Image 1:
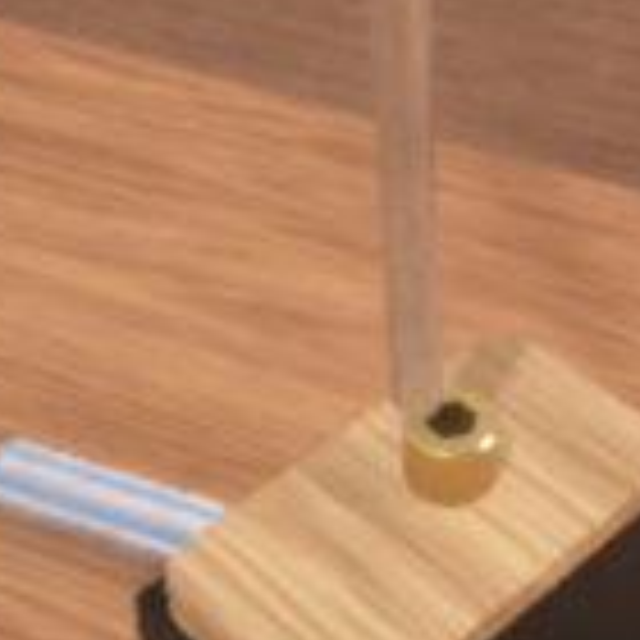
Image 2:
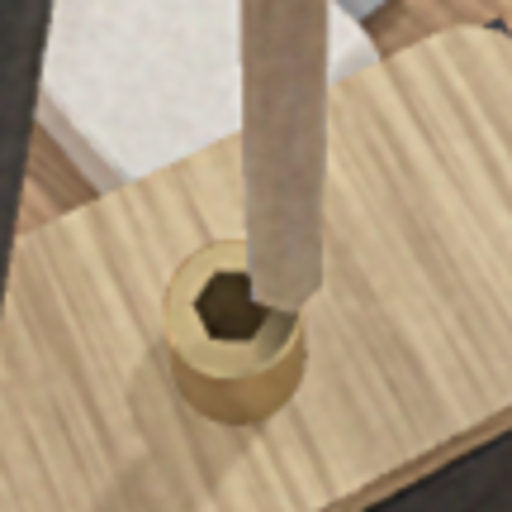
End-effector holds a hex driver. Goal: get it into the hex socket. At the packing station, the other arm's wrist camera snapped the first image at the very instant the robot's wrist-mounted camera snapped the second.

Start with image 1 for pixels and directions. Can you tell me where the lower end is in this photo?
(417, 402)
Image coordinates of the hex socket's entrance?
(451, 419)
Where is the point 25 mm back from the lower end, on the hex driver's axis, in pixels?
(410, 246)
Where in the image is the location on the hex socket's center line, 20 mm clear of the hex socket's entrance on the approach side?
(453, 297)
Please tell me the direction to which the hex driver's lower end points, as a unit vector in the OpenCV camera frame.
[0.03, 0.86, 0.50]
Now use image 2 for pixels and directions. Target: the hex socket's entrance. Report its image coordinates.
(233, 305)
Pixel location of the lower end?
(284, 278)
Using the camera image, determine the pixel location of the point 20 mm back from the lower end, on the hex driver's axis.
(284, 156)
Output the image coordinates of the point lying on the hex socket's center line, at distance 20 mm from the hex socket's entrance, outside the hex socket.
(220, 186)
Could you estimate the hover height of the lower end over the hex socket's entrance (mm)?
4.4
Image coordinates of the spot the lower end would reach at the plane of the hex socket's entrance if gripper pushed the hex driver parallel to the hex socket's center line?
(286, 302)
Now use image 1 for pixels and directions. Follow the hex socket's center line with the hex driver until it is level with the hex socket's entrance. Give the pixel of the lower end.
(417, 428)
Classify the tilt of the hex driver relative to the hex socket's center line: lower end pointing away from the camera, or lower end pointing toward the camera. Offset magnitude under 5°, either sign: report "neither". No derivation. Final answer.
neither
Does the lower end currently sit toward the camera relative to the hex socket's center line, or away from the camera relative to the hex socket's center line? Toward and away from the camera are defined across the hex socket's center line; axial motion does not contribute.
Toward
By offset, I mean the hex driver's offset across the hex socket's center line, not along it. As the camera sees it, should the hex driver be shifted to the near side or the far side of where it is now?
the far side
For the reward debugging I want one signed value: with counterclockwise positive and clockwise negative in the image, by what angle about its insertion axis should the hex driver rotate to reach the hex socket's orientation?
15°
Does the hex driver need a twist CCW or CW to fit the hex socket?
It needs a 15° twist CCW.
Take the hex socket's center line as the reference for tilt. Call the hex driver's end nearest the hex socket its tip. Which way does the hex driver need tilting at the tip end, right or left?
Left
